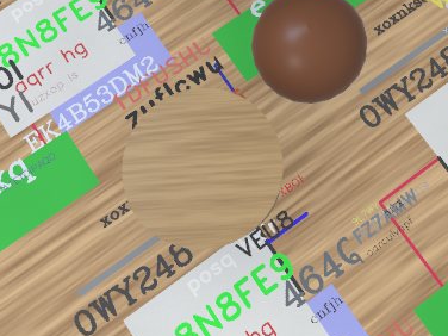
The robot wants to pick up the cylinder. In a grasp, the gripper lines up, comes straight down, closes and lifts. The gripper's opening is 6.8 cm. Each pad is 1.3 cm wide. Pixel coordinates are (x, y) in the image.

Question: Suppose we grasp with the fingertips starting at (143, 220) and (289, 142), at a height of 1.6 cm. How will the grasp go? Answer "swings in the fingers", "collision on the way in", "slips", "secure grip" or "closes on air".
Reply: secure grip
